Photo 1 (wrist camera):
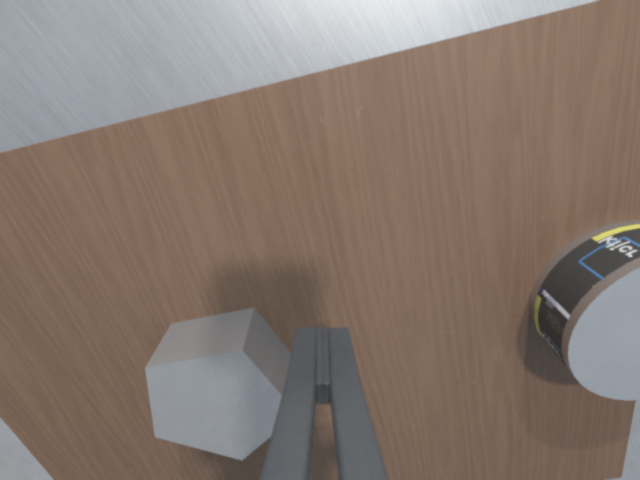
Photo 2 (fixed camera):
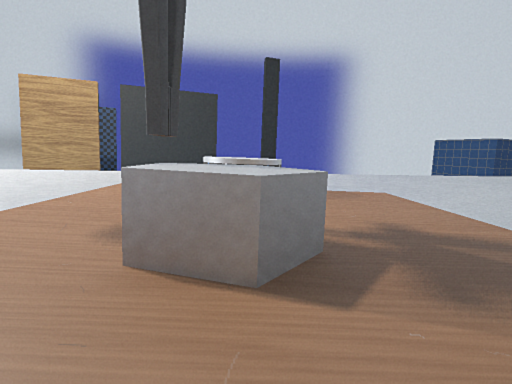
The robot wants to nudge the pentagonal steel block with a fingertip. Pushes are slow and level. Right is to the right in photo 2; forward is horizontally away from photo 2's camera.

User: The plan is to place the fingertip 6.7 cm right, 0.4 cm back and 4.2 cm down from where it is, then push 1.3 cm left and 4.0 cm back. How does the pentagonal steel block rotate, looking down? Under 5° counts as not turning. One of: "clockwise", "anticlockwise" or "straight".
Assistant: straight
